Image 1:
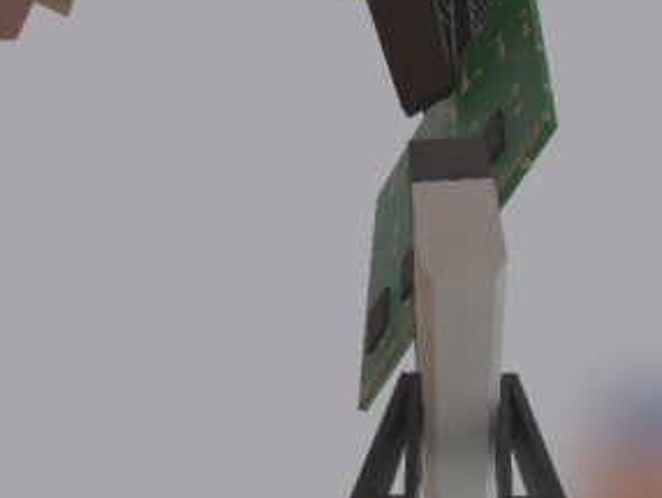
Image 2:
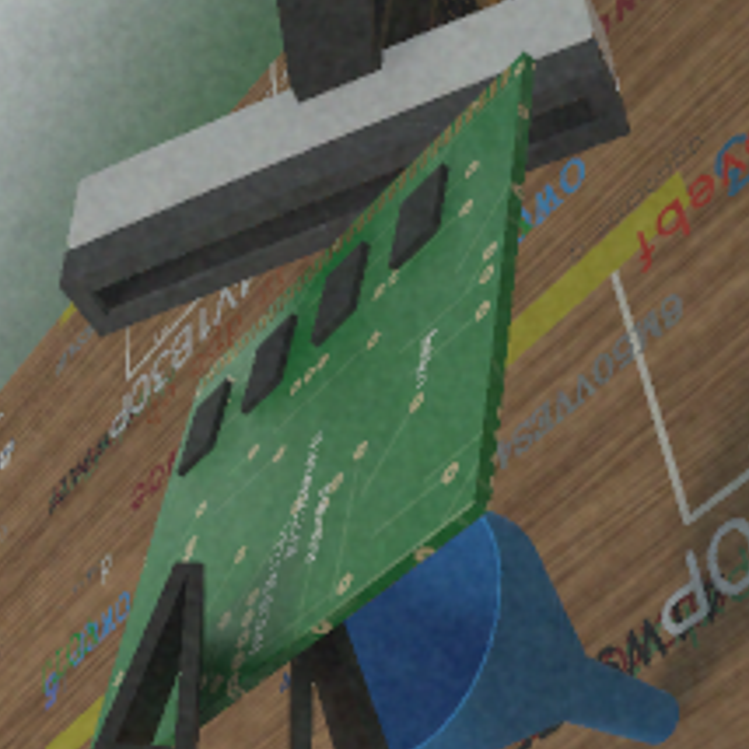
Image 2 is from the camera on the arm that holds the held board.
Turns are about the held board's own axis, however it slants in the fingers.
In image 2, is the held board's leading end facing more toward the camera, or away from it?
Away

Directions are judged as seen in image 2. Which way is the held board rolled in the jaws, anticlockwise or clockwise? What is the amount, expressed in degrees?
Clockwise, 32 deg

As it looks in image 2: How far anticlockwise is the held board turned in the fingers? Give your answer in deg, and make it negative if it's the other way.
-32

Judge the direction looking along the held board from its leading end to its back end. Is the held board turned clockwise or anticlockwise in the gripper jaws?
Anticlockwise
